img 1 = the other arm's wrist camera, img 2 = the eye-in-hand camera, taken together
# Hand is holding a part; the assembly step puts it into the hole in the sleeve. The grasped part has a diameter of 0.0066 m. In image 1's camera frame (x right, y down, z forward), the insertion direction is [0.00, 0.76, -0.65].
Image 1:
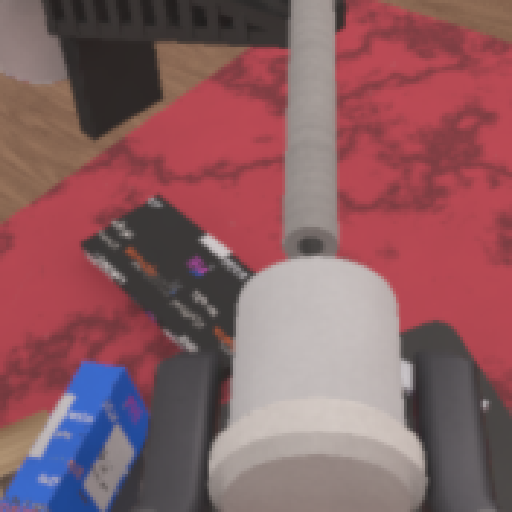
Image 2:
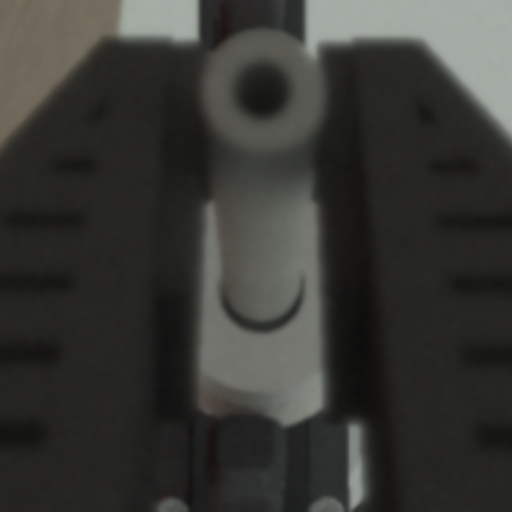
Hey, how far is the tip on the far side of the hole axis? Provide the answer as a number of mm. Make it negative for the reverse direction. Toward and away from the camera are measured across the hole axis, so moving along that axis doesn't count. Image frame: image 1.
0.0
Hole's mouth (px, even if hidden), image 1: (317, 312)
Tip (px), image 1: (310, 246)
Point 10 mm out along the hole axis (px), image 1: (317, 247)
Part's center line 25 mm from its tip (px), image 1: (311, 114)
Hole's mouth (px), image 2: (261, 286)
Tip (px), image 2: (261, 279)
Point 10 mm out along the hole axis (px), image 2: (261, 271)
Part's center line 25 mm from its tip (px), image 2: (261, 232)
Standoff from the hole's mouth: 10.2 mm
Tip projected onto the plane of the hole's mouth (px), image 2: (261, 295)
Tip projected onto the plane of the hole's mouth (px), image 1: (310, 312)
